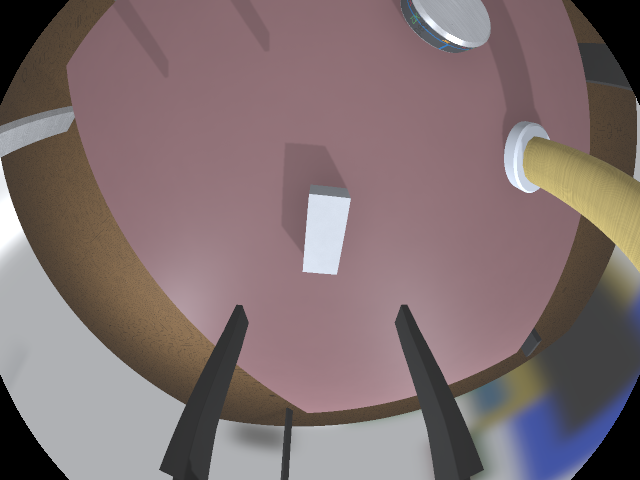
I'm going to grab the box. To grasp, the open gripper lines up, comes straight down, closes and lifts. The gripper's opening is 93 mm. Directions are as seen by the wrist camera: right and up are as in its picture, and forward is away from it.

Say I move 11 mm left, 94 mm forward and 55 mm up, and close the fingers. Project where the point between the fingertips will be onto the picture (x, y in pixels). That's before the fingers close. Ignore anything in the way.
(310, 230)

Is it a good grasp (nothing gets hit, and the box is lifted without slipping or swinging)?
Yes.
